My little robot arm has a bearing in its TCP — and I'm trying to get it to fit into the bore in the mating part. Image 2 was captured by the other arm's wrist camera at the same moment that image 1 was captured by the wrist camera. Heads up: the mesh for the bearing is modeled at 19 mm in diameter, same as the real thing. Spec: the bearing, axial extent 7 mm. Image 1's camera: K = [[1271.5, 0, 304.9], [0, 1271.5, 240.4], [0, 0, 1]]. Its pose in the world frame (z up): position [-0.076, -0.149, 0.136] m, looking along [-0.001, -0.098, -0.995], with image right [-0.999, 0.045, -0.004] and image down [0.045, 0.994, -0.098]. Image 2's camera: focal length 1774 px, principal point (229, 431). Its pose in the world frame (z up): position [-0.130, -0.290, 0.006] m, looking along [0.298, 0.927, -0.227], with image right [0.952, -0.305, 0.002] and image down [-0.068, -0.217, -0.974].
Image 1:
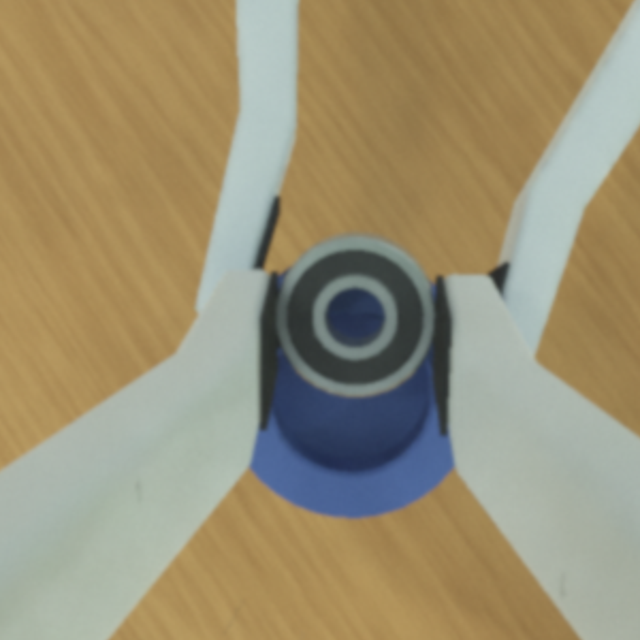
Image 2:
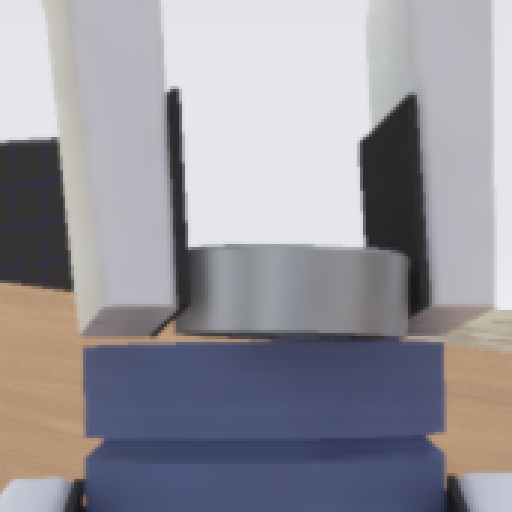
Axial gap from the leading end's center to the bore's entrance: 0.5 mm
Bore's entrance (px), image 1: (350, 394)
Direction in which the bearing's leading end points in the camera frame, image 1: [0.08, -0.10, 0.99]
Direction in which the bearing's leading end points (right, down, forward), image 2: [-0.02, 1.00, 0.02]
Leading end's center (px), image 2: (290, 336)

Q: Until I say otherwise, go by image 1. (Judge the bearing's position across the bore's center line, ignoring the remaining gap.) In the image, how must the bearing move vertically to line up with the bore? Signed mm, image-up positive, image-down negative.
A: -10.8 mm

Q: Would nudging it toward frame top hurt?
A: Yes
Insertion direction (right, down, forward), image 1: [0.04, -0.10, 0.99]
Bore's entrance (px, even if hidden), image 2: (263, 345)
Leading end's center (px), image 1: (357, 308)
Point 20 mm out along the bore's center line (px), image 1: (348, 435)
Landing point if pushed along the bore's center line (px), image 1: (357, 308)
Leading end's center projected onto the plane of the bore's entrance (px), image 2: (290, 342)
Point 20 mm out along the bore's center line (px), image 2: (260, 116)
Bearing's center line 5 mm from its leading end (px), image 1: (355, 315)
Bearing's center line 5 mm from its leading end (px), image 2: (291, 275)

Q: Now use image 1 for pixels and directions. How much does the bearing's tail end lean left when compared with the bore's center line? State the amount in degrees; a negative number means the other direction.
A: 2

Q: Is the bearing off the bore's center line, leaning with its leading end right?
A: Yes

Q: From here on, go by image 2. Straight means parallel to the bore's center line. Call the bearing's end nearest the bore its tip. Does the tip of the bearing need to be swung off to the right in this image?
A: Yes.

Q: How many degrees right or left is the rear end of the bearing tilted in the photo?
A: 2° right.
